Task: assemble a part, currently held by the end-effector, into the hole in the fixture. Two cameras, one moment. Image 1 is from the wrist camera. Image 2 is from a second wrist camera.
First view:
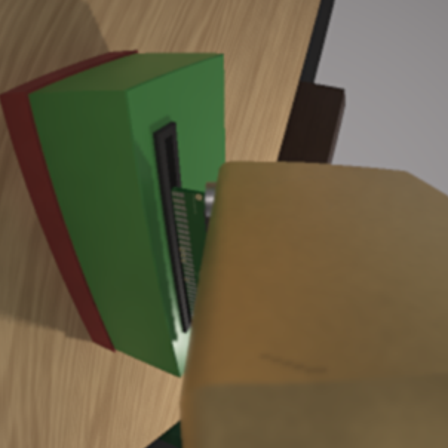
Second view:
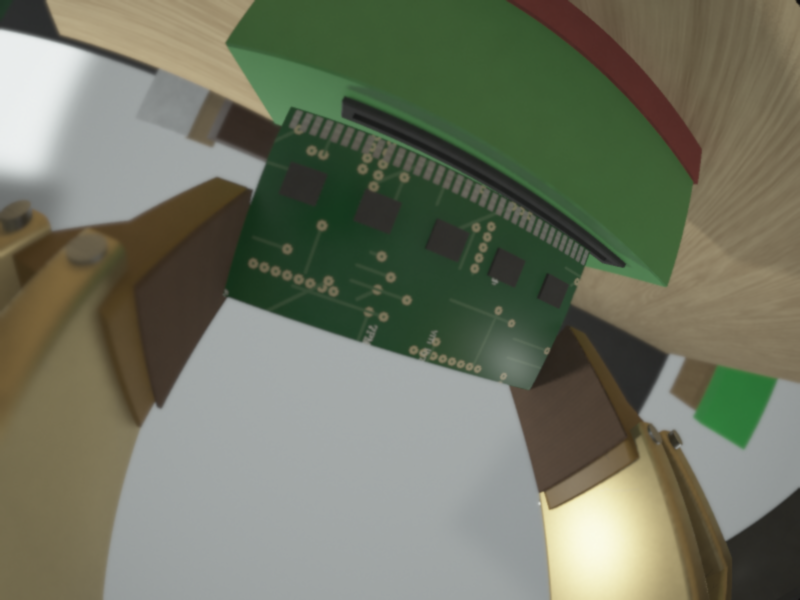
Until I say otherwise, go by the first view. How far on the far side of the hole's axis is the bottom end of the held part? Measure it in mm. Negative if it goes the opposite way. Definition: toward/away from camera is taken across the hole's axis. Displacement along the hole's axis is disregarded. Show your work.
The first view: leading end at [186, 285], hole at [181, 247]
The second view: leading end at [467, 178], hole at [510, 193]
Let g be the gap along the axis, d the offset away from the first view's camera, and s the offset downward in the first view
s ≈ 10.8 mm
In the first view it looks 5.1 mm out along the axis: 0.9 g + 0.44 d - 0.02 s = 5.1
In the second view it looks -8.7 mm across the axis (right is positive): -0.96 d - 0.27 s = -8.7
Solving: g = 3.0 mm, d = 6.0 mm
So: 6.0
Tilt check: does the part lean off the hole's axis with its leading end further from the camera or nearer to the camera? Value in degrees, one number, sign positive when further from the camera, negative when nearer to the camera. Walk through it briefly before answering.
Leading end at [186, 285]
10 mm back along its center line: [214, 293]
If it were straight, that would be at [214, 294]
The difference has a component of 0.2 px nearer to the camera
At about 1.05 px/mm, that's 0.2 / 1.05 = 0.2 mm
Its rear end leans asin(0.2 / 10) = 1° that way, so its leading end points further from the camera
So: 1
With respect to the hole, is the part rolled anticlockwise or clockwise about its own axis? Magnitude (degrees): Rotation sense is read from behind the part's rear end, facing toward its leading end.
0°
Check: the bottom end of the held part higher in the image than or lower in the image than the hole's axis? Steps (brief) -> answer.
Leading end at [186, 285], hole at [181, 247]
Gap along the axis ≈ 3.0 mm
Pushed straight in, it lands at [178, 282]
Its miss has a component of 34.0 px toward the bottom of the picture
Scale that way ≈ 3.15 px/mm
Offset = 34.0 / 3.15 = 10.8 mm
So: Lower
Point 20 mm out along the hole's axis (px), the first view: [240, 264]
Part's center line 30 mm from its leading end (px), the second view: [410, 321]
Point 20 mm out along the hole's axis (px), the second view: [475, 277]
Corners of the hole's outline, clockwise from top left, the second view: [353, 112], [612, 263], [603, 261], [352, 118]
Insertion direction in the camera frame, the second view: [0.39, -0.91, -0.17]
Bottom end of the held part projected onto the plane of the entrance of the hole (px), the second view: [472, 164]
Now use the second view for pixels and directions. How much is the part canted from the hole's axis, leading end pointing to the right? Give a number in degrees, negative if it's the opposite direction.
-1
